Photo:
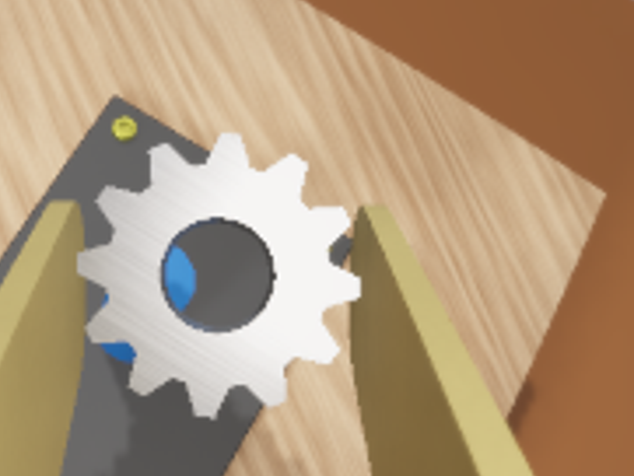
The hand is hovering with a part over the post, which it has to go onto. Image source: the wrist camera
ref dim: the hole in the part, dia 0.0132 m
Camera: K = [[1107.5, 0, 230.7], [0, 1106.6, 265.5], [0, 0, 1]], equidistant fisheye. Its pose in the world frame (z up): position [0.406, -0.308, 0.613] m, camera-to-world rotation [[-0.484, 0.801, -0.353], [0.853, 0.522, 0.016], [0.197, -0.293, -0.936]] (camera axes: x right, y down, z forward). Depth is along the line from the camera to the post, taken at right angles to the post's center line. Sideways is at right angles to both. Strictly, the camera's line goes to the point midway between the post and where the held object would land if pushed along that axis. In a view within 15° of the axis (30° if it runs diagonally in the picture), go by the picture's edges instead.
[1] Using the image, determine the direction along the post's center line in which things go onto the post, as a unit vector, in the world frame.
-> [0.00, 0.00, -1.00]
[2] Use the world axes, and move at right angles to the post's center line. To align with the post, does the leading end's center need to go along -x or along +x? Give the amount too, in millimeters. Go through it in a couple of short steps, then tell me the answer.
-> Move right ≈ -7.3 mm, along [-0.05, 1.00, 0.00]
Move farther from the camera ≈ 2.2 mm, along [-1.00, -0.05, 0.00]
x: -7.3 × -0.05 + 2.2 × -1.0 = -1.8 mm
=> -x, 1.8 mm
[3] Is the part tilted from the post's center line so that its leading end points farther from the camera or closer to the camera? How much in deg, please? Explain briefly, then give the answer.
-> Leading end at (217, 274)
10 mm back along its center line: (217, 275)
If it were straight, that would be at (233, 250)
The difference has a component of 27.1 px closer to the camera
At about 7.92 px/mm, that's 27.1 / 7.92 = 3.4 mm
Its back end leans asin(3.4 / 10) = 20° that way, so its leading end points farther from the camera
=> farther, 20 degrees
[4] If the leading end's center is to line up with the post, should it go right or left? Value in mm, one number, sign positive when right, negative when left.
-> -7.3
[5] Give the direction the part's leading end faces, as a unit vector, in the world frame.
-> [-0.34, 0.01, -0.94]
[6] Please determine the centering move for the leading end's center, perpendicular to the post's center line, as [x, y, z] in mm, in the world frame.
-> [-1.9, -7.4, 0.0]
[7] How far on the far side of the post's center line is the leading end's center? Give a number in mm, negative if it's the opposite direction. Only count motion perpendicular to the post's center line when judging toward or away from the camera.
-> -2.2
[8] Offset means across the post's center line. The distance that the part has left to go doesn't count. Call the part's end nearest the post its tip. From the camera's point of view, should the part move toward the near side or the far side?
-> Toward the far side.
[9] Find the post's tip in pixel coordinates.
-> (154, 278)
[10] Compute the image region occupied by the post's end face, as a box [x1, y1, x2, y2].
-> [113, 239, 194, 318]
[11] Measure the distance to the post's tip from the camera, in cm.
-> 16.1 cm
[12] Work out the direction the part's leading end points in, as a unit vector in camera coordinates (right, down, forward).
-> [-0.01, 0.00, 1.00]
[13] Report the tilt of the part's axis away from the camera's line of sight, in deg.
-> 0 degrees
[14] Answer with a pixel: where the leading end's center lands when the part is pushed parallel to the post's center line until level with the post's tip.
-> (191, 316)
